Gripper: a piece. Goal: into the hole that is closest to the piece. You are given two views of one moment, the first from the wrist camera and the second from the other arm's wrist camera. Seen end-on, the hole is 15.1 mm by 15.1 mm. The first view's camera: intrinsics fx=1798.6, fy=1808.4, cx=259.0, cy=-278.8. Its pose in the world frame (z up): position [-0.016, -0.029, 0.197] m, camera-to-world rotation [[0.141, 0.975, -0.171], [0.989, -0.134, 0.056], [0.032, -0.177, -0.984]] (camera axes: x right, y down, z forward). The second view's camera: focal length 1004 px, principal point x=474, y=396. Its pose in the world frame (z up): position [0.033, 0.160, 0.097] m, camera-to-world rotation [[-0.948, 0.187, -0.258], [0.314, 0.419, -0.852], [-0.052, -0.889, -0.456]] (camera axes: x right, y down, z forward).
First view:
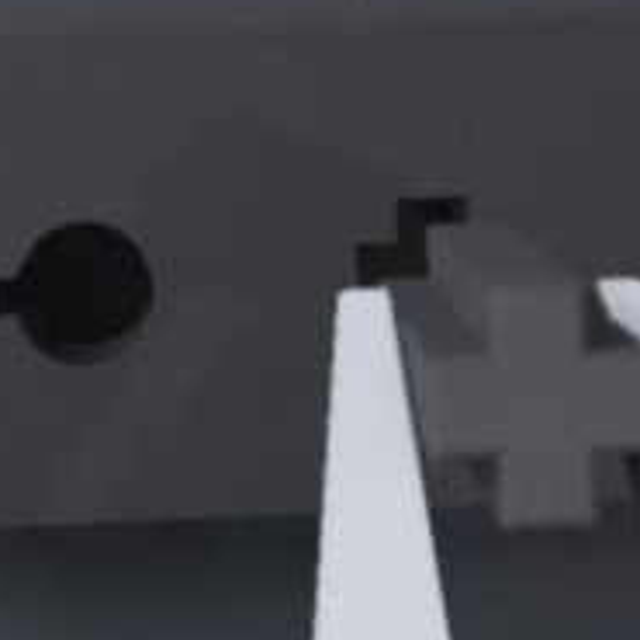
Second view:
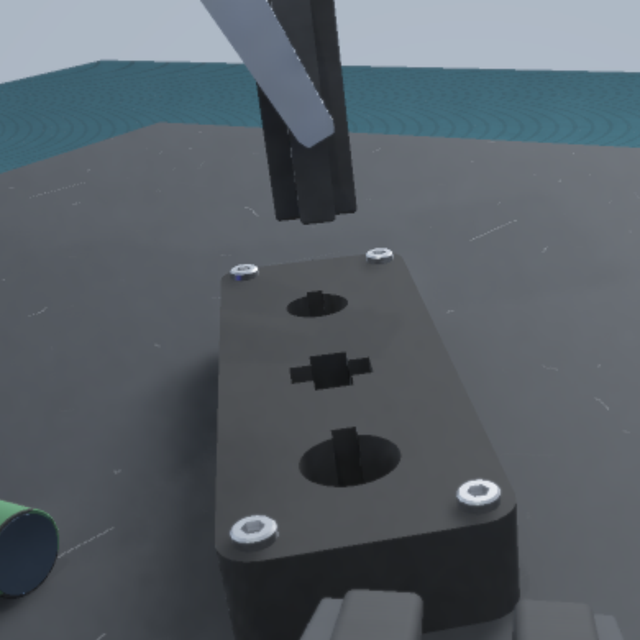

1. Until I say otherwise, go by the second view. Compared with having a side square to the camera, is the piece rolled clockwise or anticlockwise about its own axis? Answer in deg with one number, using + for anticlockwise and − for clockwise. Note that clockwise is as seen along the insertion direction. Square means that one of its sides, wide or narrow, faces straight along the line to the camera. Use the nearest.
2
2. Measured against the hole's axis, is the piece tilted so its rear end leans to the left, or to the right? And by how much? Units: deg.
0 degrees
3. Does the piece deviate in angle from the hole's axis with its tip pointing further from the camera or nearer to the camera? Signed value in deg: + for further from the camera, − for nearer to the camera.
-1
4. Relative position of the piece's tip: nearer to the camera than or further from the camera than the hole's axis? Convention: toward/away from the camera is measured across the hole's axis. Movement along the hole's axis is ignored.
Further
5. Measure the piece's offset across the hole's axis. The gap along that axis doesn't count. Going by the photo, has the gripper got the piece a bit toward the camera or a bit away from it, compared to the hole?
A bit away from the camera, 1 mm.
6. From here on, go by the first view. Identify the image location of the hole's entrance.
x=435, y=278
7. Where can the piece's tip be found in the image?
x=466, y=313
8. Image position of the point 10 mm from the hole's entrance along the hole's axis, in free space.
x=449, y=292
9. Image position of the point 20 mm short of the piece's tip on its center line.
x=502, y=355
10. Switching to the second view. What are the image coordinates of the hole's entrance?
x=331, y=370
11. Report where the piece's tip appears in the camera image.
x=316, y=213
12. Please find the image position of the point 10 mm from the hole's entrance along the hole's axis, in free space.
x=324, y=320
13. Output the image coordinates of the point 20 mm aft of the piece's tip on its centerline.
x=300, y=95
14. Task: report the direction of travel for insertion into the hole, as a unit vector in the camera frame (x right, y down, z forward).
[0.05, 0.89, 0.46]
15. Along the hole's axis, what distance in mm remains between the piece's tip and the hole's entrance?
30 mm
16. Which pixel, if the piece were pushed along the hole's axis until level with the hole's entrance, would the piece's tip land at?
x=335, y=366
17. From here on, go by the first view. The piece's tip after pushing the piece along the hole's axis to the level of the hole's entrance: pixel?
x=422, y=268
